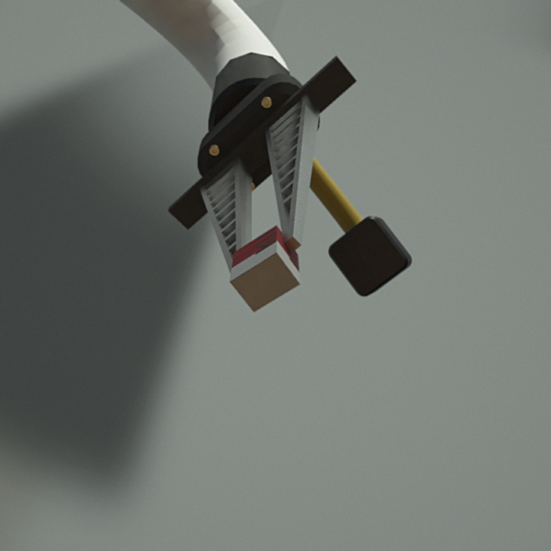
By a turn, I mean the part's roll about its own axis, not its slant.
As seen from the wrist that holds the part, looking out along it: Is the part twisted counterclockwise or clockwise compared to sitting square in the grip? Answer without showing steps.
Counterclockwise
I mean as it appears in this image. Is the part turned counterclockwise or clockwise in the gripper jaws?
Clockwise
